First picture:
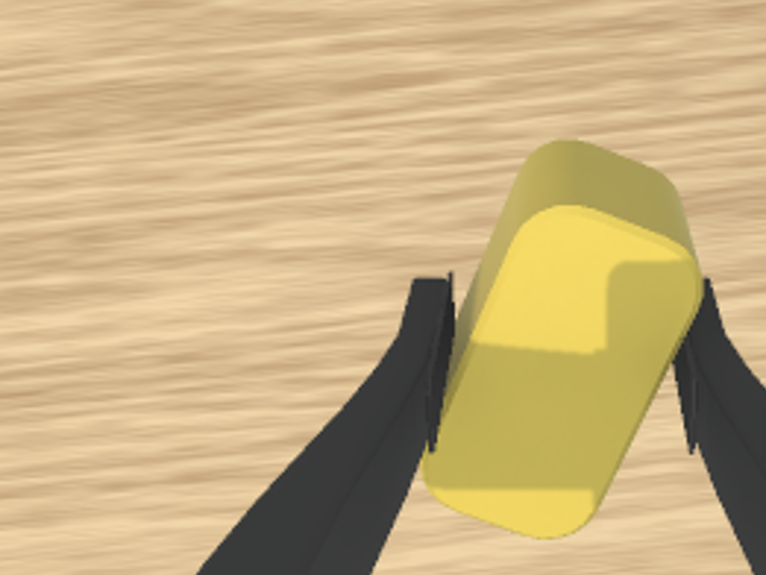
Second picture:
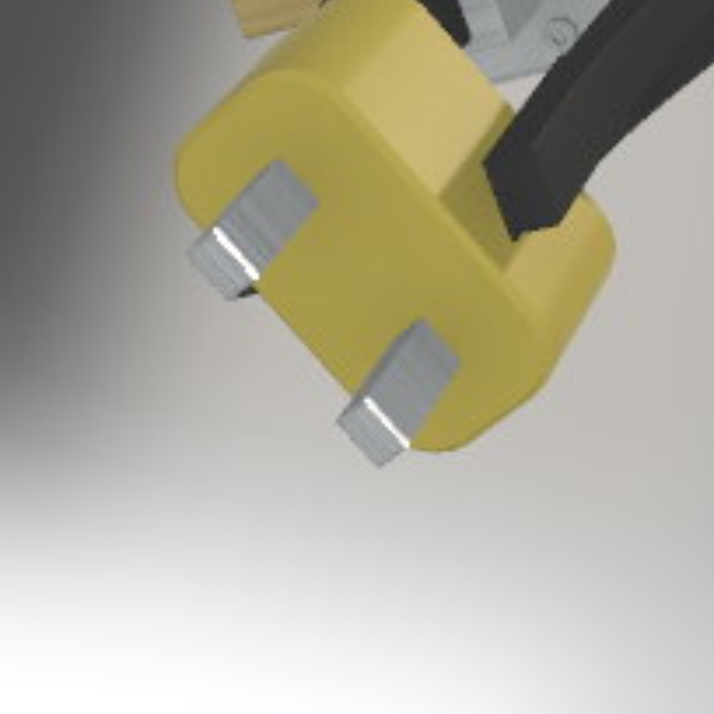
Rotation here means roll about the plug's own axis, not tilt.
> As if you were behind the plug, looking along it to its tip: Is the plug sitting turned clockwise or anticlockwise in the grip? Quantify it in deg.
23 deg clockwise
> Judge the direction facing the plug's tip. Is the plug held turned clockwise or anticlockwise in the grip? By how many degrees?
23 deg anticlockwise
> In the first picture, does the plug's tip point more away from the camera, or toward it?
Away
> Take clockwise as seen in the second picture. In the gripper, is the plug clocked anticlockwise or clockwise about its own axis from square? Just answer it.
Anticlockwise
